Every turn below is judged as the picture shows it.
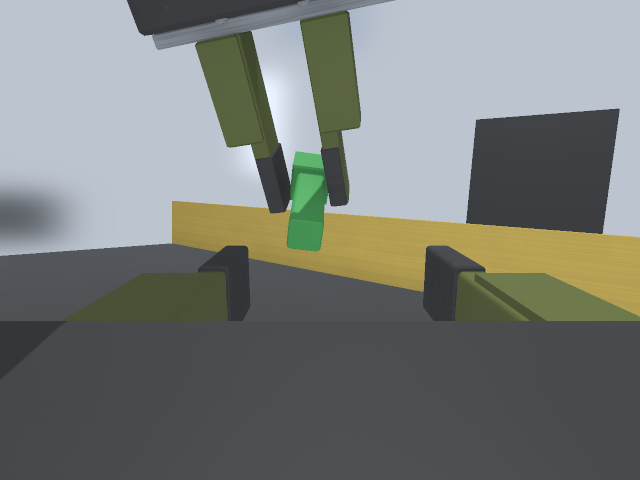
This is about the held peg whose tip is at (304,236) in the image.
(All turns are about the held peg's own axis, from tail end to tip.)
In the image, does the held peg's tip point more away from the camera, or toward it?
Toward
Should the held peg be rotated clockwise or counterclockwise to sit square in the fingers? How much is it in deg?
18 degrees counterclockwise
